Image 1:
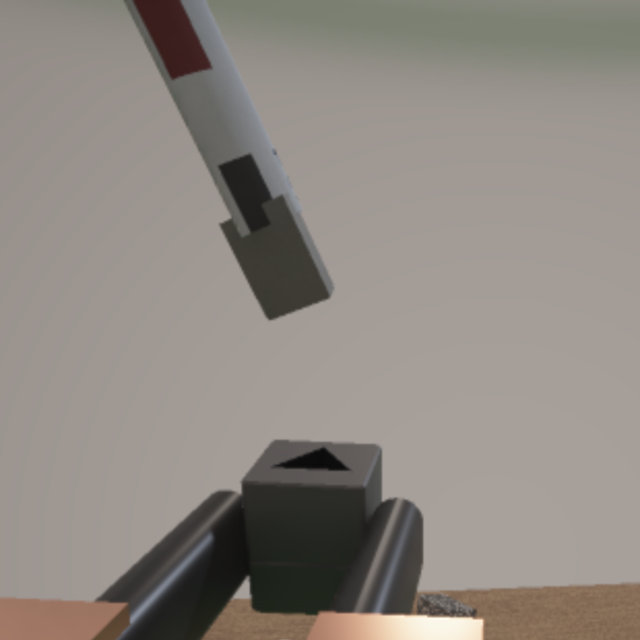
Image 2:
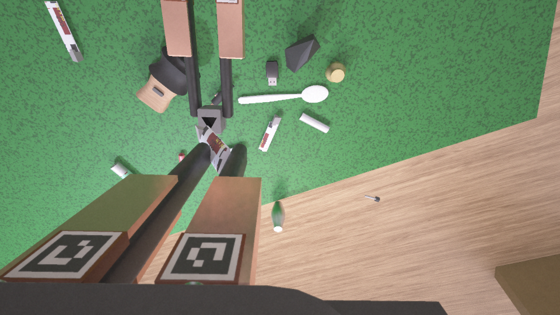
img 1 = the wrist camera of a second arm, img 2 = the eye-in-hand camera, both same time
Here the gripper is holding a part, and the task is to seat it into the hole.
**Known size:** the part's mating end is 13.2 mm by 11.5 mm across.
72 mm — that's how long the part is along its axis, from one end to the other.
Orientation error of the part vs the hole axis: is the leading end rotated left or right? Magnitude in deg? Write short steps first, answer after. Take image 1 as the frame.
Leading end at [311, 302]
30 mm back along its center line: [217, 106]
If it were straight, that would be at [302, 90]
The difference has a component of 87.0 px left
At about 7.1 px/mm, that's 87.0 / 7.1 = 12.3 mm
Its back end leans asin(12.3 / 30) = 24° that way, so its leading end points right
So: 24 deg right

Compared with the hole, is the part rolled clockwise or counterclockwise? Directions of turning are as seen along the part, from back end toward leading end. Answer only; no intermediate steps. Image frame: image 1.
clockwise
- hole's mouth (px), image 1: [315, 461]
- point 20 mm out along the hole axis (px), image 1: [310, 342]
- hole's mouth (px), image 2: [209, 121]
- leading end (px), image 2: [201, 131]
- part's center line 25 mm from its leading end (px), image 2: [207, 139]
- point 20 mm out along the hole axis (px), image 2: [203, 126]
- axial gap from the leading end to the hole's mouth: 25.9 mm
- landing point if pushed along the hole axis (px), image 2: [209, 124]
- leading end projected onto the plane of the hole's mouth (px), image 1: [318, 456]

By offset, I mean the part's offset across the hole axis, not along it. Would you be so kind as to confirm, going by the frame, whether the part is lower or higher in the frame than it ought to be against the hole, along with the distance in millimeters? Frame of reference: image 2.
Lower, 2.5 mm

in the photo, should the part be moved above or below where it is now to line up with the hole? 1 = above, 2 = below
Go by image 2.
1

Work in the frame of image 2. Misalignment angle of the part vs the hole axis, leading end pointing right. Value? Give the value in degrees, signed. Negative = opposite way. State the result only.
-24

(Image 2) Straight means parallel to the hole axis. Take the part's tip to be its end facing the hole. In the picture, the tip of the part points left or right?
left
